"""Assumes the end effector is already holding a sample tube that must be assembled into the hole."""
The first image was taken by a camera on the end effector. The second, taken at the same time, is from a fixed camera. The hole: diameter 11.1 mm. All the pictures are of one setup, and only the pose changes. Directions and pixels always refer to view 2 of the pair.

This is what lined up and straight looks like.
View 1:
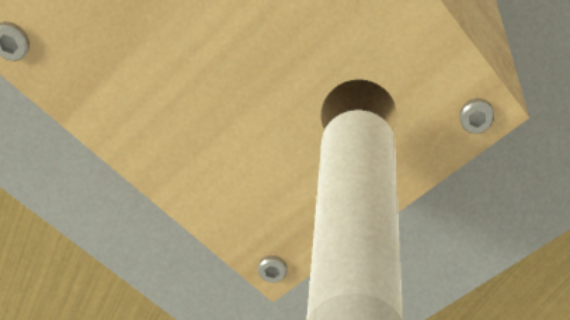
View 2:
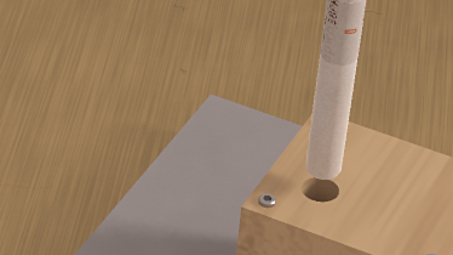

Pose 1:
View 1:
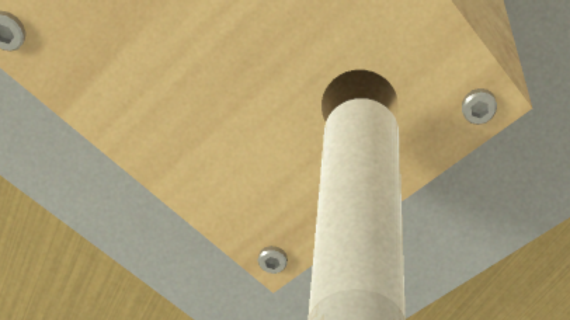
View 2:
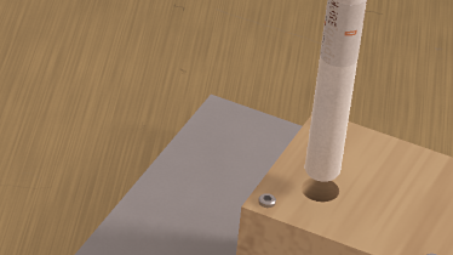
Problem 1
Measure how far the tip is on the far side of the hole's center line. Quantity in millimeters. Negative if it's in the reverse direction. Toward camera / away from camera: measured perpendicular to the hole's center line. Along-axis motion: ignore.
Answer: -0.4

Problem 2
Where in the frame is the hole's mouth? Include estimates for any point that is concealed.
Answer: [320, 189]

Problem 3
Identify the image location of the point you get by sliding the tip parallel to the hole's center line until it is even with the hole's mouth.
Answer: [319, 190]

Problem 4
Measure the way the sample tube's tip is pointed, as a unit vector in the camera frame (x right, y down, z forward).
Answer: [-0.09, 0.79, 0.60]
